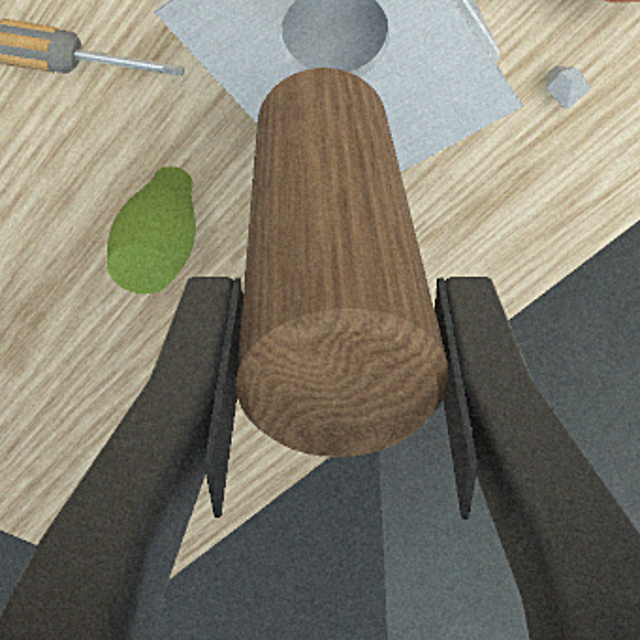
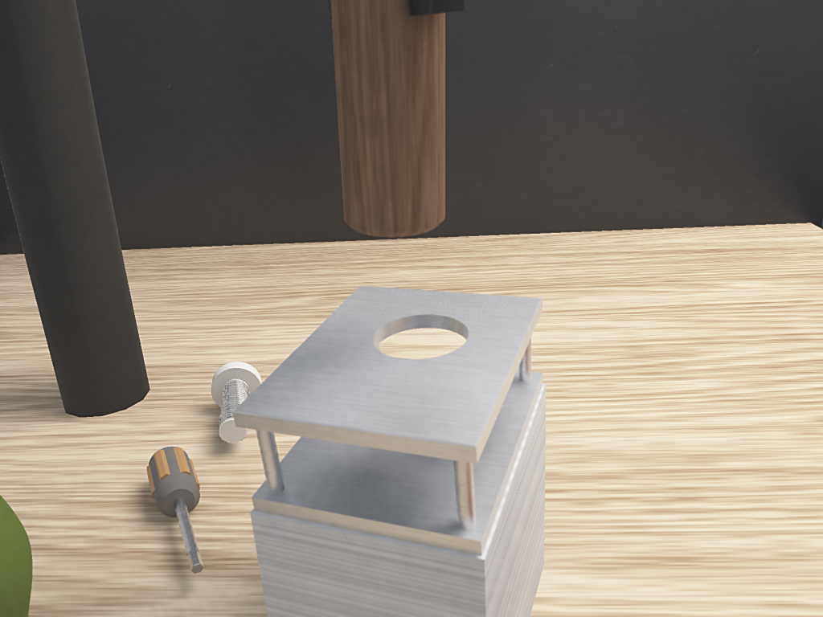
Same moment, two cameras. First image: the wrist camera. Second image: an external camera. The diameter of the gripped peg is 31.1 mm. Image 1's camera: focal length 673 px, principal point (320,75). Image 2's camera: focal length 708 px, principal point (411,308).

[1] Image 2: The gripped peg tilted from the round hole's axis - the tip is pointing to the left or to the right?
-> left
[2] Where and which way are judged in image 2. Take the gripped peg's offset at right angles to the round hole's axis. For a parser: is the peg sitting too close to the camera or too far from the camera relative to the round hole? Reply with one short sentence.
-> It is too far from the camera.
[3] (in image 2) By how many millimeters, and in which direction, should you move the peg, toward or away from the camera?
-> 2 mm toward the camera
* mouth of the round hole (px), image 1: (335,36)
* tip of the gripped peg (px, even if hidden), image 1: (321,121)
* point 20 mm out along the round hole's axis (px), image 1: (337,70)
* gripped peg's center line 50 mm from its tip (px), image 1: (333,268)
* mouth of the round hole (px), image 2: (420,335)
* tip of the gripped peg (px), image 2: (394,223)
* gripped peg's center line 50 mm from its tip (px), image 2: (389,51)
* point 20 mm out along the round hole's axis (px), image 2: (415,279)
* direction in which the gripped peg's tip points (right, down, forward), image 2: [0.02, 0.91, 0.42]
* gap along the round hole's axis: 39 mm
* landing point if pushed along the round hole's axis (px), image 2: (405,334)
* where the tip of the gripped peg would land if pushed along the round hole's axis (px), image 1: (320,45)
